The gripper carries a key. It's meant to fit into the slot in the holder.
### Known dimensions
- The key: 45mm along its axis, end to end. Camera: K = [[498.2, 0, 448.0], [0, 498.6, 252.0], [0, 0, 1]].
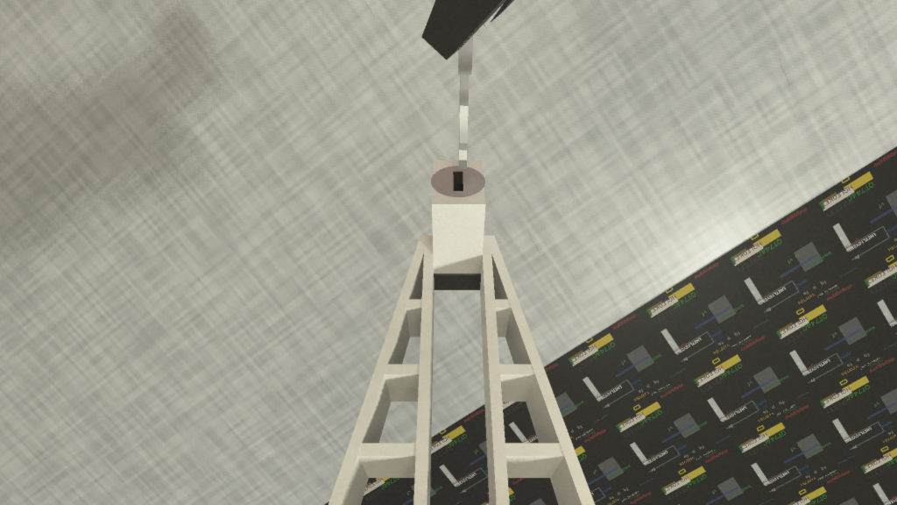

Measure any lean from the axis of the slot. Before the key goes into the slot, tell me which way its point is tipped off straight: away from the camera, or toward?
Toward
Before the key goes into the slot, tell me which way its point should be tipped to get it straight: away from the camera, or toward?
Away
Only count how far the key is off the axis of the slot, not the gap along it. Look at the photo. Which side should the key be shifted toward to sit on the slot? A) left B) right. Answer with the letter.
A
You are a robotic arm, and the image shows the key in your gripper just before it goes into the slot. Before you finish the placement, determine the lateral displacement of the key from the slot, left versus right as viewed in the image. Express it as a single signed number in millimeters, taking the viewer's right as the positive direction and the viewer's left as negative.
+1.1 mm
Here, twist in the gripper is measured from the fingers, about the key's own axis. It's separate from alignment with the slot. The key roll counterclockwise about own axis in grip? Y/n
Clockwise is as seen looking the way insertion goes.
Yes
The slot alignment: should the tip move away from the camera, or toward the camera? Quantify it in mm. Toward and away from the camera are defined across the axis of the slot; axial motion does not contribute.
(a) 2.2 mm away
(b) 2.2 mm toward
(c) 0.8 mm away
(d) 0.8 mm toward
b
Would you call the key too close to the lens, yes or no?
No
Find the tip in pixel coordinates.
[462, 167]
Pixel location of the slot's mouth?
[458, 181]
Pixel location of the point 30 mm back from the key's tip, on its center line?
[464, 49]
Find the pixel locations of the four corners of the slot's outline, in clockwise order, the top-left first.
[453, 171], [462, 171], [463, 191], [453, 191]
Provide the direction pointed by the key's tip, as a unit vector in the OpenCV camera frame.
[-0.01, 0.89, 0.45]
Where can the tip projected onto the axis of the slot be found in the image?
[458, 172]
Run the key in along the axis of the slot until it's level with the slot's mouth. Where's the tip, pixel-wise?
[462, 176]
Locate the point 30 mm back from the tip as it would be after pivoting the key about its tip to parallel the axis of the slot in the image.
[465, 57]
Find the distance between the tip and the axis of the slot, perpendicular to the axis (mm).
2.5 mm
